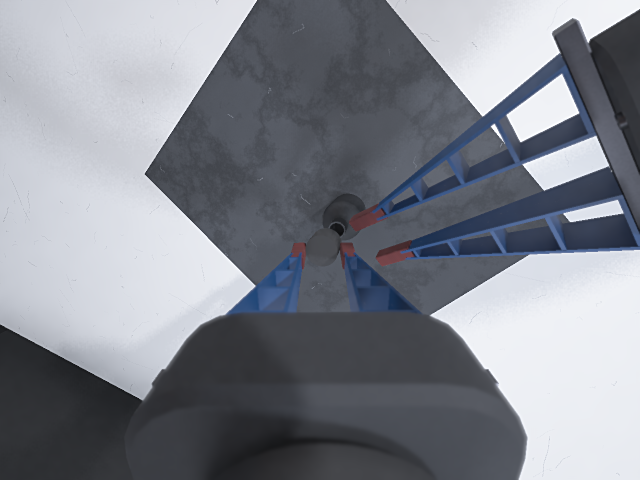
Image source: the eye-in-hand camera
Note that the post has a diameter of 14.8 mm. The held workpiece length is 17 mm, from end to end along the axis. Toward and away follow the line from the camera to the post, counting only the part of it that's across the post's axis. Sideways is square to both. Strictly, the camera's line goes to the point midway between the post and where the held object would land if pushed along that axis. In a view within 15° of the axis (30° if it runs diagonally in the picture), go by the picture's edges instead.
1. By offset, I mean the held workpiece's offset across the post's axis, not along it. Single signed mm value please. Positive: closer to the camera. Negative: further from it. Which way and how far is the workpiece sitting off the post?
2.9
